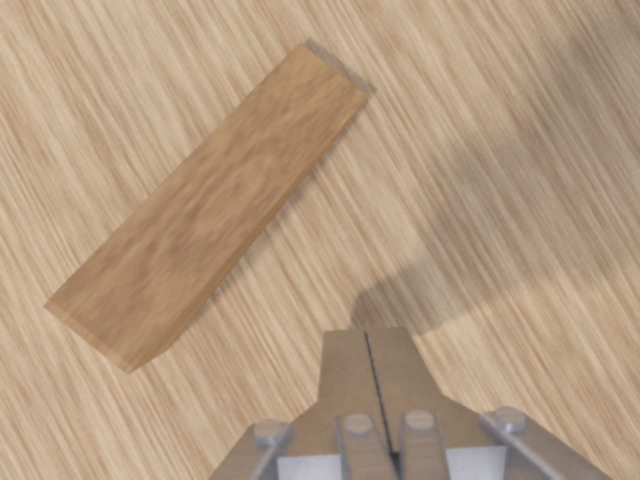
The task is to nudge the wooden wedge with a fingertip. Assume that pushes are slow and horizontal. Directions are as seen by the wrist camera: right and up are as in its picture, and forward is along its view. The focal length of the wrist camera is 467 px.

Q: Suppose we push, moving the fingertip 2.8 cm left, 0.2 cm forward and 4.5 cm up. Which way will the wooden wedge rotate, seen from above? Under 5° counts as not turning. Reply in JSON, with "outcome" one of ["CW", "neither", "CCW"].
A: {"outcome": "CCW"}

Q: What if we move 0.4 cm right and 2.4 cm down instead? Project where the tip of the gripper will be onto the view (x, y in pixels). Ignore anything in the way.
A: (382, 443)
